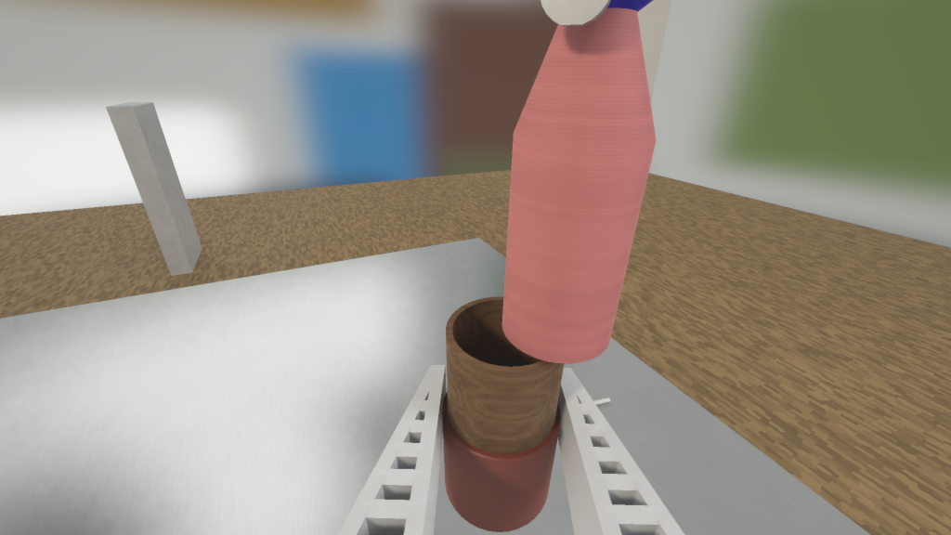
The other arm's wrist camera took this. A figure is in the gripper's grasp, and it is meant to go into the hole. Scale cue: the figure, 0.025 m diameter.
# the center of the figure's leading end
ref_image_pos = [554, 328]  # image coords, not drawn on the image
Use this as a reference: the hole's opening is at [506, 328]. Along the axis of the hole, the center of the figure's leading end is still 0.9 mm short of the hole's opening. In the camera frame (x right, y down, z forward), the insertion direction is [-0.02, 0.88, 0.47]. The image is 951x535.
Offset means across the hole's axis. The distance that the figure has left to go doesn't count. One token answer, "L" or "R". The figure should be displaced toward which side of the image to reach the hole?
L

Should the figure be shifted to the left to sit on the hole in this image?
Yes
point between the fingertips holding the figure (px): [584, 33]
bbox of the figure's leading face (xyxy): [504, 300, 607, 363]
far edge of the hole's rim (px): [511, 300]
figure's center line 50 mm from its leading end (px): [587, 96]
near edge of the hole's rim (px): [499, 365]
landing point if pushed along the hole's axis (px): [554, 331]
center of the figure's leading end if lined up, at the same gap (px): [506, 325]
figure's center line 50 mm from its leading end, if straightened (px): [587, 96]
